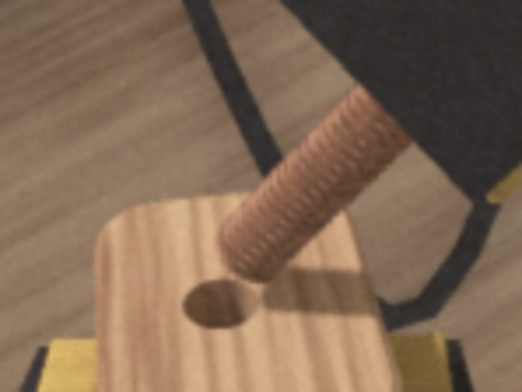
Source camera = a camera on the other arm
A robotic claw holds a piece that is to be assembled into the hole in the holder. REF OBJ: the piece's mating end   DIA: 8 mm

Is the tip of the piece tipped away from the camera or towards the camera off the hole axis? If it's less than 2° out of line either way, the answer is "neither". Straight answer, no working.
Away
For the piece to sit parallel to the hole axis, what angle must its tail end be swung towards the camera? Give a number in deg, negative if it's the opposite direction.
-12
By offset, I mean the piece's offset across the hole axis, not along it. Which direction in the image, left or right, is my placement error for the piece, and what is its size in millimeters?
Right, 2.9 mm
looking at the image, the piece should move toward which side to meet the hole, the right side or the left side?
the left side
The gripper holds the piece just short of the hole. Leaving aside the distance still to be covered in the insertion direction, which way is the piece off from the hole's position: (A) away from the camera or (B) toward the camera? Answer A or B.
A
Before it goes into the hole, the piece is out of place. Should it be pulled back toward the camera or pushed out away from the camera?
Pulled back
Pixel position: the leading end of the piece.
[243, 254]
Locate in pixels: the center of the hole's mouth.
[220, 303]
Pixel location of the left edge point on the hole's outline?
[182, 306]
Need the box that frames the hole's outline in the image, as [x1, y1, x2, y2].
[182, 278, 259, 329]
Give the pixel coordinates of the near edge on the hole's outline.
[222, 329]
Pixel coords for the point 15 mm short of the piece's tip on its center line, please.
[327, 170]
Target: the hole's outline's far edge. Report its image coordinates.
[218, 279]
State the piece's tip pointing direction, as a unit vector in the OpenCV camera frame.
[-0.60, 0.60, 0.53]
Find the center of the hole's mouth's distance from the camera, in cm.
12.8 cm
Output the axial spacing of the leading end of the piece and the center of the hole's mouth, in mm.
4.5
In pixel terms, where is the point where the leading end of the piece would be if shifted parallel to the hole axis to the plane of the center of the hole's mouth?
[246, 287]
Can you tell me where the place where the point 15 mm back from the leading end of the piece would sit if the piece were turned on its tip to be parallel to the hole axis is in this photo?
[235, 136]
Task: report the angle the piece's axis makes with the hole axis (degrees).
38
